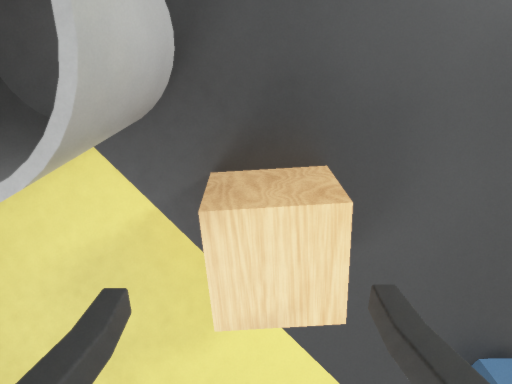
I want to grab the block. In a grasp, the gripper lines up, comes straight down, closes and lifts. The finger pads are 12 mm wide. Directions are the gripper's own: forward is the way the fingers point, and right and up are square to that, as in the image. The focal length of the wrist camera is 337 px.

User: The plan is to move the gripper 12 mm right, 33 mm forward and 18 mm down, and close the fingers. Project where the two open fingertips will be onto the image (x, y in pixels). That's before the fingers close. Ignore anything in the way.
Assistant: (185, 283) and (367, 281)

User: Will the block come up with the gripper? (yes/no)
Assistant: yes
